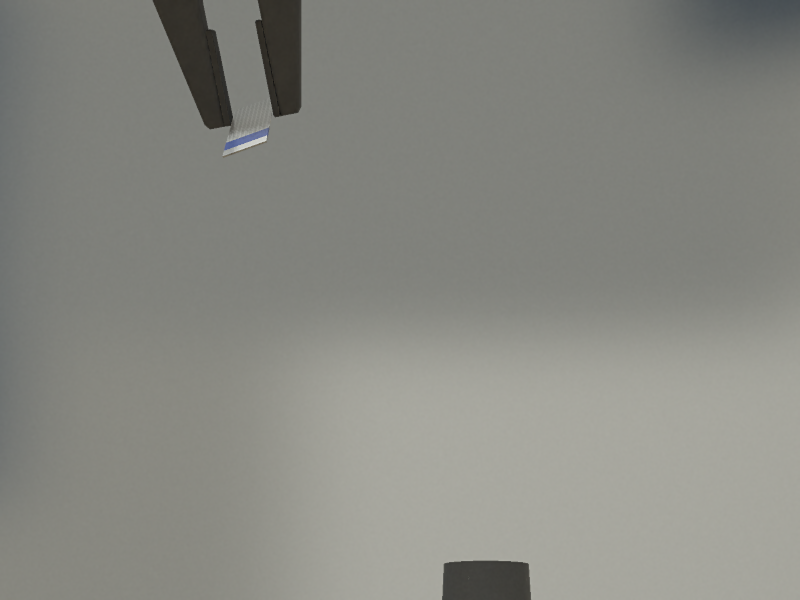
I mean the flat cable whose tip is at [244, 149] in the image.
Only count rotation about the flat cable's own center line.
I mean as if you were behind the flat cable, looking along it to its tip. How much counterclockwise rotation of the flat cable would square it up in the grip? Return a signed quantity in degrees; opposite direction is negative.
9
